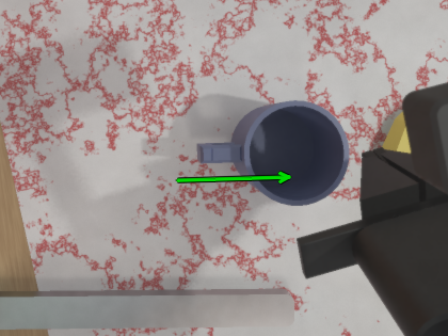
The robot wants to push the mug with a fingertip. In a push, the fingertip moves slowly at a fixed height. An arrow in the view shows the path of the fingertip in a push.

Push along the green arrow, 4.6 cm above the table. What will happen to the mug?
It slides, and turns counterclockwise by about 40° (seen from above).
